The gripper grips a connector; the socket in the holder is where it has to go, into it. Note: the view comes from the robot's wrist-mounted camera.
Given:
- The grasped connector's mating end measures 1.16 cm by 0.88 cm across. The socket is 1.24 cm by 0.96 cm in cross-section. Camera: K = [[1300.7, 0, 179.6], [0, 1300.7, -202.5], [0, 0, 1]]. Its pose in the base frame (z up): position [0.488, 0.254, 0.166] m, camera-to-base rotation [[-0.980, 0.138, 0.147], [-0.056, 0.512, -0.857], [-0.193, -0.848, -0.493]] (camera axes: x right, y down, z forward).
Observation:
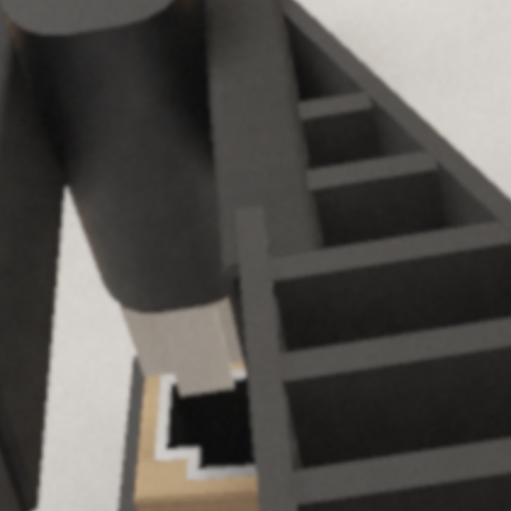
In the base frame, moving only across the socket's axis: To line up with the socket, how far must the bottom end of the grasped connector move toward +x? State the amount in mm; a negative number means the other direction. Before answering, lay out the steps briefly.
Move to the right ≈ 0.4 mm, along [-0.96, -0.28, 0.00]
Move away from the viewer ≈ -0.6 mm, along [0.28, -0.96, 0.00]
x: 0.4 × -0.96 + -0.6 × 0.28 = -0.6 mm
Answer: -0.6

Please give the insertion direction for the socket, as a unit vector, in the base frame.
[0.00, 0.00, -1.00]

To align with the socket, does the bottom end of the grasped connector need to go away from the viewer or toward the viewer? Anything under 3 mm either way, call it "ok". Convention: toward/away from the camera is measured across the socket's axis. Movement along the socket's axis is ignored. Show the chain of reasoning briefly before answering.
Bottom at [203, 336], socket at [228, 411]
Gap along the axis ≈ 11.1 mm
Pushed straight in, it lands at [223, 407]
Its miss has a component of 5.5 px away from the viewer
Scale that way ≈ 8.94 px/mm
Offset = 5.5 / 8.94 = 0.6 mm
Answer: ok

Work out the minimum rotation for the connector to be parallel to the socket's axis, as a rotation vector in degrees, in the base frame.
[9, 2, 0]

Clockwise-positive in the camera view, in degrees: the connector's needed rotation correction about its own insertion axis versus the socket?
6°

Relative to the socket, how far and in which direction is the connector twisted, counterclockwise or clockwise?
It's twisted 6° counterclockwise.

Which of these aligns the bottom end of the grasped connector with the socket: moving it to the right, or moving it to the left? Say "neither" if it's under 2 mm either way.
neither

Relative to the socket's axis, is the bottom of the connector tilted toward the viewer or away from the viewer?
away

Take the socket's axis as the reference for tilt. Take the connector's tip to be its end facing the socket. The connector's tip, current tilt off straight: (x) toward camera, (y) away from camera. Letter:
y
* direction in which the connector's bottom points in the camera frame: [0.16, 0.77, 0.62]
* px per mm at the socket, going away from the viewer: 9.0
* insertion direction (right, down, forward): [0.19, 0.85, 0.49]
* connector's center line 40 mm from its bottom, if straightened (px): [111, 18]
